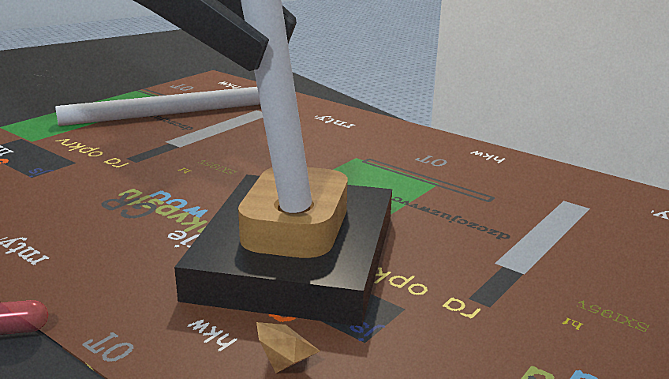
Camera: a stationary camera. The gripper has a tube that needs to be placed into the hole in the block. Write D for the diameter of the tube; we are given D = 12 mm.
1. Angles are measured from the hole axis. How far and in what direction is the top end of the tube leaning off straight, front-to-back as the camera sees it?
10° toward the camera

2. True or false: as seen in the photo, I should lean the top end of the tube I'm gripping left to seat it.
False

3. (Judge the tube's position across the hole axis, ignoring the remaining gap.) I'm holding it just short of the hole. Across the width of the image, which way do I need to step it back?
To the left.

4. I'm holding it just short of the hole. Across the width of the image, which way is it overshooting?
To the right.

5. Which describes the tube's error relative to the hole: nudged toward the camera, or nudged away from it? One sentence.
It's nudged toward the camera.
